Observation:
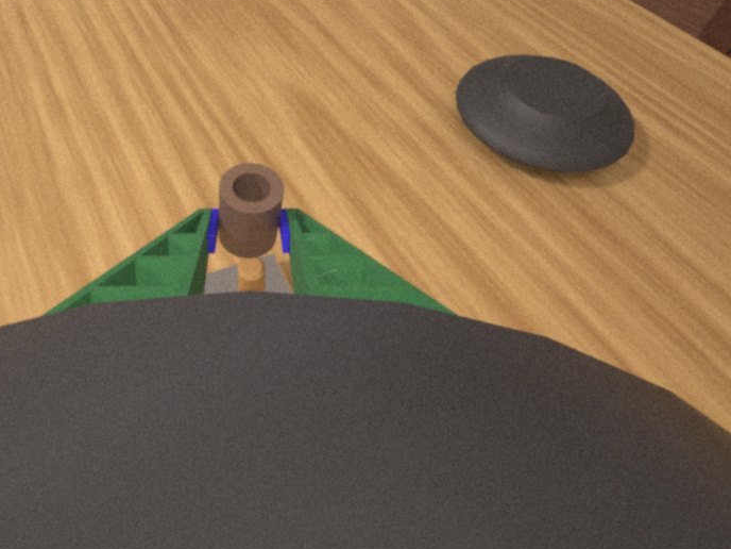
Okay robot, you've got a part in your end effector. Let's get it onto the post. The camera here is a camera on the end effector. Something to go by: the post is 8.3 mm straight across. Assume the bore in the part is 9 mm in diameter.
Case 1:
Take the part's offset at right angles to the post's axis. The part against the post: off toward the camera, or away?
toward the camera
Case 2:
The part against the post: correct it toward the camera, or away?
away
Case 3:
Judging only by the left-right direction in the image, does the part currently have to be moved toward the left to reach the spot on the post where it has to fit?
No
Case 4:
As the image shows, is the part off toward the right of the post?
No
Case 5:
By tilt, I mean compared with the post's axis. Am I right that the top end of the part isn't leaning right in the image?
No
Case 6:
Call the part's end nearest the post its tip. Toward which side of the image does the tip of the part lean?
Left
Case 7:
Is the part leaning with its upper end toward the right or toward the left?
Its upper end is leaning toward the right.
